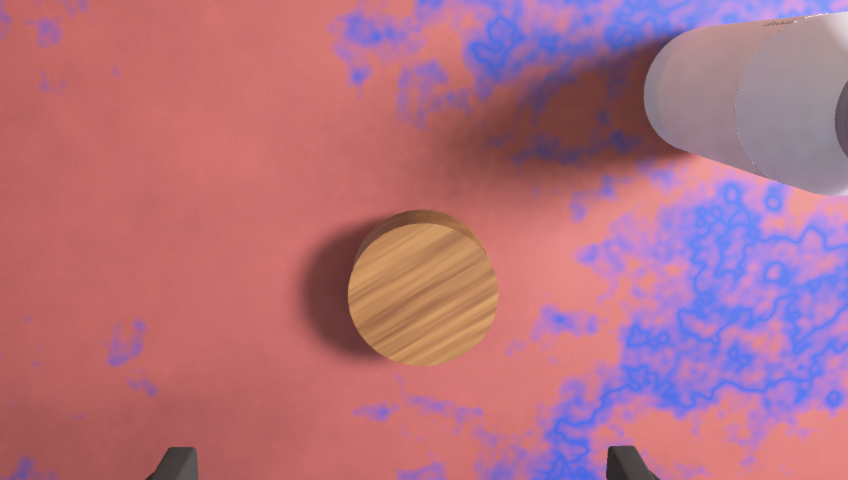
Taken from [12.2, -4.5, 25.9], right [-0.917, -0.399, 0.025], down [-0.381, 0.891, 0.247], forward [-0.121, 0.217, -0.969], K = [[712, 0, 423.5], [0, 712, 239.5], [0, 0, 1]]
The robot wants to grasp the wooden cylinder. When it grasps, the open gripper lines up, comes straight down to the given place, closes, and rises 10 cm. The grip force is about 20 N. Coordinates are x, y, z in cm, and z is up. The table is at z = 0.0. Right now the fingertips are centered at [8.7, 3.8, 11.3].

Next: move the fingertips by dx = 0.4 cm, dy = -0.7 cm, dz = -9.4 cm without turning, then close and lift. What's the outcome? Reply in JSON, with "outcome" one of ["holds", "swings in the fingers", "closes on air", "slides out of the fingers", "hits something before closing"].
{"outcome": "holds"}
